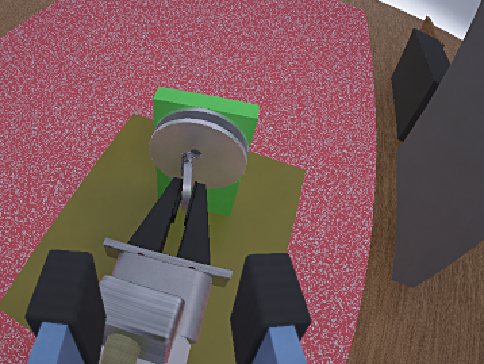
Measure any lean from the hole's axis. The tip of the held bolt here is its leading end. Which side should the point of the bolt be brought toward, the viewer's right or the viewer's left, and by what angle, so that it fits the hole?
The viewer's right, 11°
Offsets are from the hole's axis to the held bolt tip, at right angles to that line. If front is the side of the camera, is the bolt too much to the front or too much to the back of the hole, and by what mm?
Too much to the front, 5.1 mm.
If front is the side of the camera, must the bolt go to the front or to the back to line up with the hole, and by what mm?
To the back, 5.1 mm.
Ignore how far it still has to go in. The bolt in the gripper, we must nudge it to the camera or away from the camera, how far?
Away from the camera, 5.1 mm.
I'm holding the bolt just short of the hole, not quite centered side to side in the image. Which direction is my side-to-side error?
Leftward.
